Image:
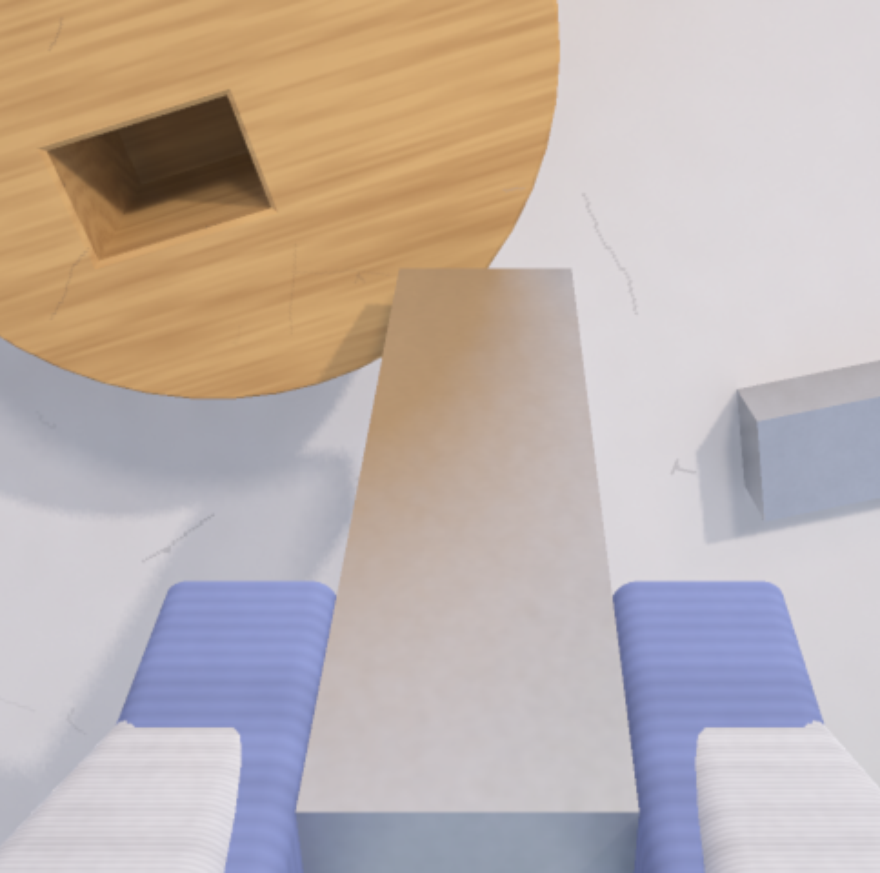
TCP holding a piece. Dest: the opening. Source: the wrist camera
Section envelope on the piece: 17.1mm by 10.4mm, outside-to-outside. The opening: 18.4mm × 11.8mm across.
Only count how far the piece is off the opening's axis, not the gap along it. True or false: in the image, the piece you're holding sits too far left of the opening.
False

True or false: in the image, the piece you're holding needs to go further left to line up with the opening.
True

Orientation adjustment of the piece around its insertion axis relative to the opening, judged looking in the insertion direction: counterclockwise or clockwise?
counterclockwise

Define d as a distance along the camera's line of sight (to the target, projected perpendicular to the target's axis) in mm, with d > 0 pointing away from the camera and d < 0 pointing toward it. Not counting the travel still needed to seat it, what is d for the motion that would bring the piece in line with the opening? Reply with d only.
-8.3

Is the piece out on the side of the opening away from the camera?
Yes

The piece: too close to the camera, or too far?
Too far

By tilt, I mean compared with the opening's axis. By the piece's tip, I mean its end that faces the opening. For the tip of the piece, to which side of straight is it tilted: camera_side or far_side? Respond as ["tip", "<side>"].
["tip", "camera_side"]

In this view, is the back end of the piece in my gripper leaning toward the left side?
Yes
